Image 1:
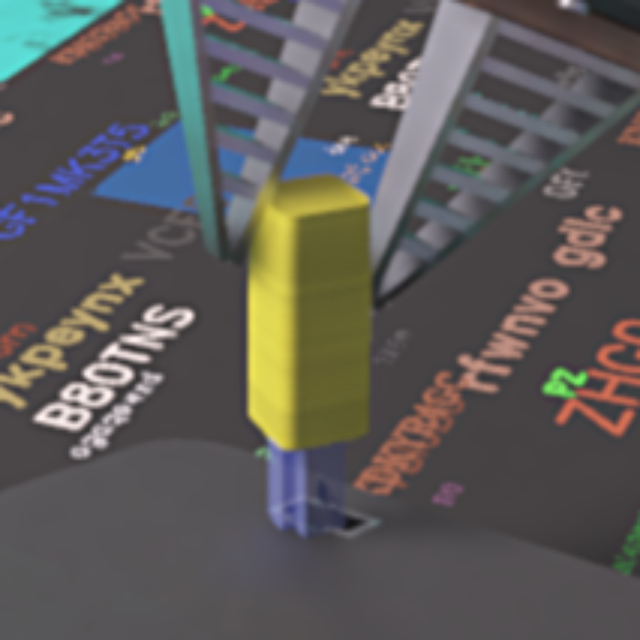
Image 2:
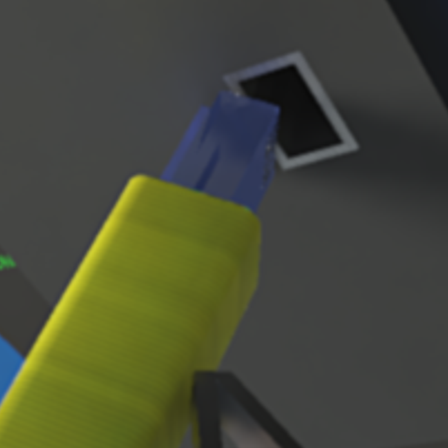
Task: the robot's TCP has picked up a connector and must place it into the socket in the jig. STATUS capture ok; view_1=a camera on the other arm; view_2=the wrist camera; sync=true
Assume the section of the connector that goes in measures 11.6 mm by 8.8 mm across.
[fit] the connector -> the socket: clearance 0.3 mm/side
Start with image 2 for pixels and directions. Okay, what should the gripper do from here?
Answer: Swing the connector's rear end 9° right and 8° closer to the camera, pivoting on its tip. Roll it 32° counterclockwise, as seen from its rear end. Shift the connector 3.9 mm right and 3.3 mm closer to the camera. Then push it straight in.
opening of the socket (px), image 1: x=325, y=516
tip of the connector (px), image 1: x=308, y=515
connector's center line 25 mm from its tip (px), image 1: x=309, y=363
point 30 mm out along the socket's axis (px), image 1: x=349, y=324
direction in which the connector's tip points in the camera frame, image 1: [0.00, 0.96, 0.30]
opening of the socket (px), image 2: x=291, y=112
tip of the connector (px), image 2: x=248, y=132
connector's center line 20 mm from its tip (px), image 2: x=178, y=266
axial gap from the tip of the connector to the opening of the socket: 1.3 mm
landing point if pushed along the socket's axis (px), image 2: x=250, y=125
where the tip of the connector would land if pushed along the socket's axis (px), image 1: x=307, y=524
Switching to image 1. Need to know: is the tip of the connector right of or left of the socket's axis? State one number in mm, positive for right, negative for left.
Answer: -2.5
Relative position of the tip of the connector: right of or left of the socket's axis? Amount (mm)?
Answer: 2.5 mm left
